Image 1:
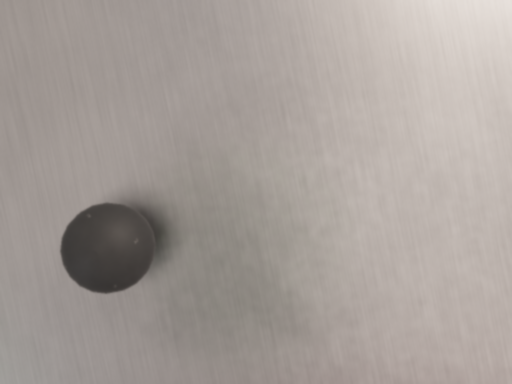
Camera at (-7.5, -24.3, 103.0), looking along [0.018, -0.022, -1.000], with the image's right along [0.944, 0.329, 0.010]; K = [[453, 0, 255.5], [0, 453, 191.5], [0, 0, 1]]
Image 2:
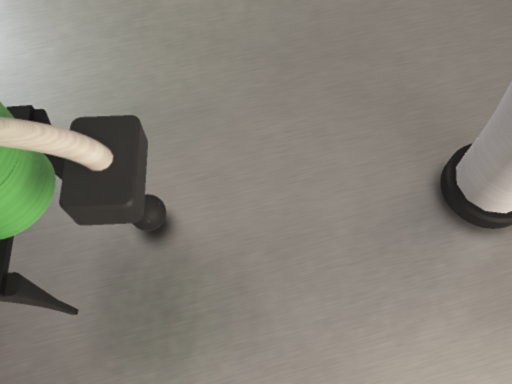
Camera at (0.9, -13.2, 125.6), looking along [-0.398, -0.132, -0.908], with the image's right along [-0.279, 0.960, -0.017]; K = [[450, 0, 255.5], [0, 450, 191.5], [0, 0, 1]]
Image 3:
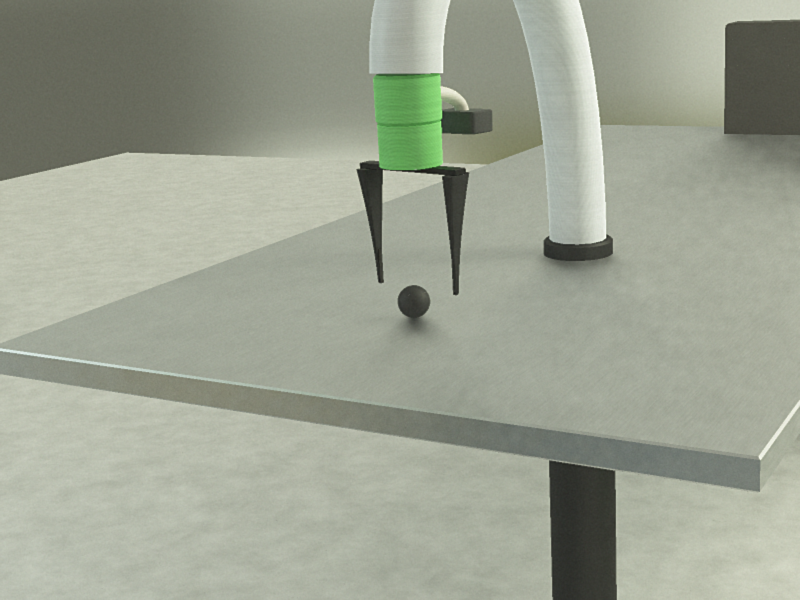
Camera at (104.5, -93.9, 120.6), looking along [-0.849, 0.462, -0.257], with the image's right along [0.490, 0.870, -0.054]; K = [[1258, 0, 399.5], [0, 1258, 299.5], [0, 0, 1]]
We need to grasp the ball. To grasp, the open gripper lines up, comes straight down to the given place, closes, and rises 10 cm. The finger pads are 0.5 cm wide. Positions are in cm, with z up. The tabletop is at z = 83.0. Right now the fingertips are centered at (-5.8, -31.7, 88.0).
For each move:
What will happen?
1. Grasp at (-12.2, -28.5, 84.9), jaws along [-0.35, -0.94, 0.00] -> It's held firmly, and lifts cleanly.
